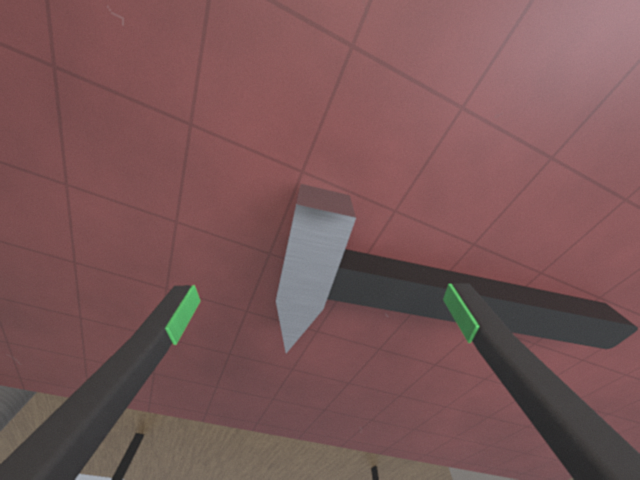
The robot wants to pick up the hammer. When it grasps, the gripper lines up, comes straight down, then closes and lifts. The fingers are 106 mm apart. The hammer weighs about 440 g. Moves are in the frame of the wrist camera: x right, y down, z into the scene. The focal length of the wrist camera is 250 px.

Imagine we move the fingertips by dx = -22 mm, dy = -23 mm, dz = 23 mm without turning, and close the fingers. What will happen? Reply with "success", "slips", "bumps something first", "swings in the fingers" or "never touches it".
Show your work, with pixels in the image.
Open fingertips: (177, 240) and (381, 238)
Their height above the table: 8 mm
Way in: clear.
The fingers overlap it by 17 mm from their tips.
Width at the pads: 25 mm
Once gripped, the pads press on it head-on.
Weight: about 440 g
Center of mass: (329, 271), 19 mm horizontally from the middle of where it's gripped
The pads can hold that.
Answer: success
